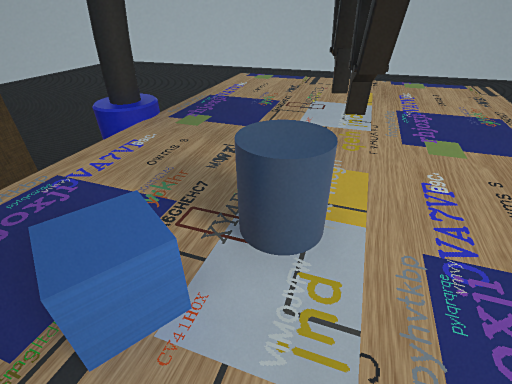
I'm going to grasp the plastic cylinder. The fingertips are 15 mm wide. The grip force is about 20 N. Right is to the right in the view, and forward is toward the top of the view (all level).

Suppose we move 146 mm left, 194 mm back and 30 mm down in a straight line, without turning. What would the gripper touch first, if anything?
The plastic cylinder
